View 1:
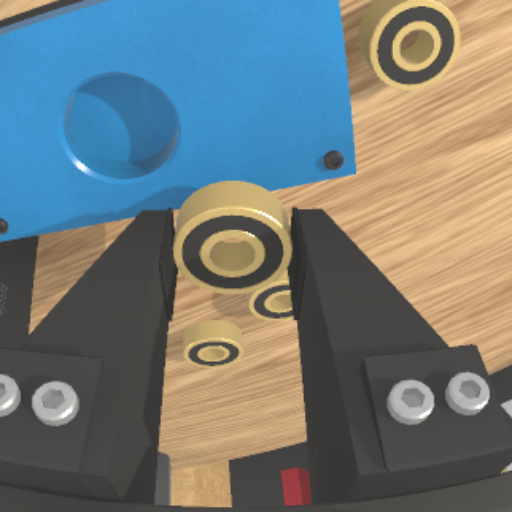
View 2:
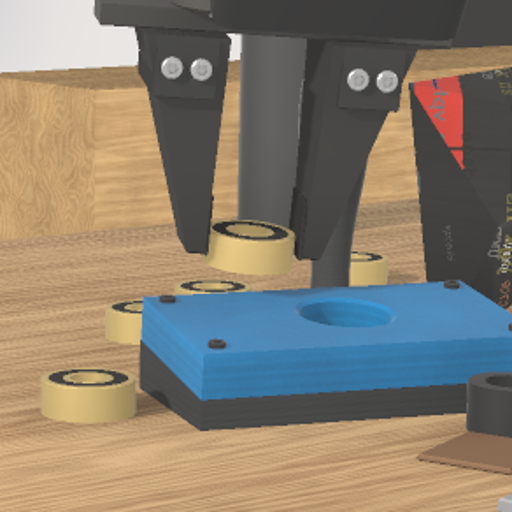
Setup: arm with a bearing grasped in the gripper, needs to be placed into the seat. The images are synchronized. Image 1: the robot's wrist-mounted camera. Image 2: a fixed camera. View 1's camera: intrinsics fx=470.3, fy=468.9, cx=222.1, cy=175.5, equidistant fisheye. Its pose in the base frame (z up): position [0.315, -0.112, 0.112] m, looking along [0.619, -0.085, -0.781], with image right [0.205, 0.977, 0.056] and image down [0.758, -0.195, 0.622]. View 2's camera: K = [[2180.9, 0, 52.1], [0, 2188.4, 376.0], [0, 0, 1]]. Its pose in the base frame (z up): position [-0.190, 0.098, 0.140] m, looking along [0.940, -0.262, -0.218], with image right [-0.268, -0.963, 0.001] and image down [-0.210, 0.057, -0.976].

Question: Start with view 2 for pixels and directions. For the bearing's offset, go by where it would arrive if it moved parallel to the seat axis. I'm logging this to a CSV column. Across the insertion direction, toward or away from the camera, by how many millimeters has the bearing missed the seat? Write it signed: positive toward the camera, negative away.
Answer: -16.4
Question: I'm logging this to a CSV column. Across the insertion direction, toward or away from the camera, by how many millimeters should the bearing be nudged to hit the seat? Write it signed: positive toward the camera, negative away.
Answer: 16.4
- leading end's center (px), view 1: [232, 227]
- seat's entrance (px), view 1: [118, 131]
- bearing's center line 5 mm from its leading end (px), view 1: [232, 241]
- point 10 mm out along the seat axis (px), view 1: [110, 153]
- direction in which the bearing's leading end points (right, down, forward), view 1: [0.01, -0.55, 0.84]
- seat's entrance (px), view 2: [345, 312]
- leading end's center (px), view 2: [246, 263]
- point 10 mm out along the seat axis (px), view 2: [348, 277]
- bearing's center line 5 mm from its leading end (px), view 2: [248, 246]
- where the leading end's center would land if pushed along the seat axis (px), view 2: [245, 289]
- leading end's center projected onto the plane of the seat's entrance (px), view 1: [230, 207]
